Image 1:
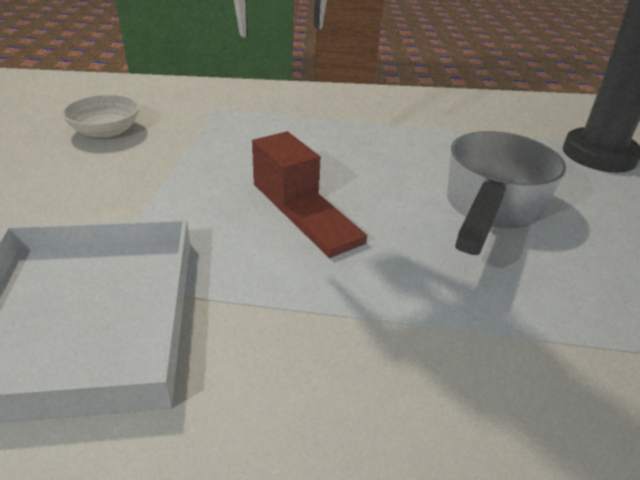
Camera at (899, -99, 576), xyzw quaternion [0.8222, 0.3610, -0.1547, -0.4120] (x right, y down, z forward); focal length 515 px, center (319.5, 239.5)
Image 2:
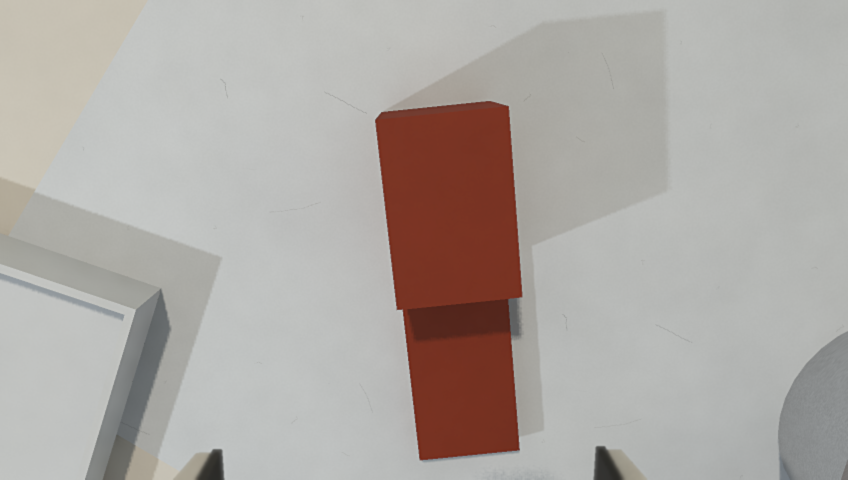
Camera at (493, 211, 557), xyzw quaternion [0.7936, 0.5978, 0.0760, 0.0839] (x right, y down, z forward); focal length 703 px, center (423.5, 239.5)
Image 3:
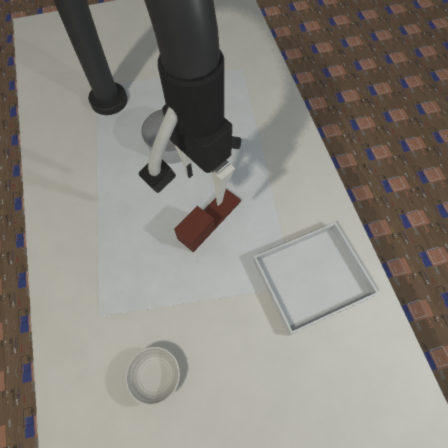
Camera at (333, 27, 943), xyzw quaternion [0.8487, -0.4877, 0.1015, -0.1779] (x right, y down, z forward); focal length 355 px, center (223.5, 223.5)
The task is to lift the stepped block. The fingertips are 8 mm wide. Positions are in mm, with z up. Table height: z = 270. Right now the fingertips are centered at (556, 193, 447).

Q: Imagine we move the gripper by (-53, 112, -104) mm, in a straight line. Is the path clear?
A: Yes

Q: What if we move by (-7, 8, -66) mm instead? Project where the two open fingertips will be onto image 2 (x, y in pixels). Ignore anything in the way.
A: (309, 302) and (554, 301)

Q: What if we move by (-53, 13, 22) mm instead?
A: (138, 173) and (649, 173)

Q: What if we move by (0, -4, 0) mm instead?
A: (201, 476) and (570, 473)

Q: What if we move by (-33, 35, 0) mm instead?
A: (361, 234) and (757, 233)

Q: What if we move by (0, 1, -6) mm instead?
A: (236, 451) and (589, 448)

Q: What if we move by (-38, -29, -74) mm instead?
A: (145, 221) and (387, 221)

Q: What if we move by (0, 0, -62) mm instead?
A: (285, 340) and (533, 339)
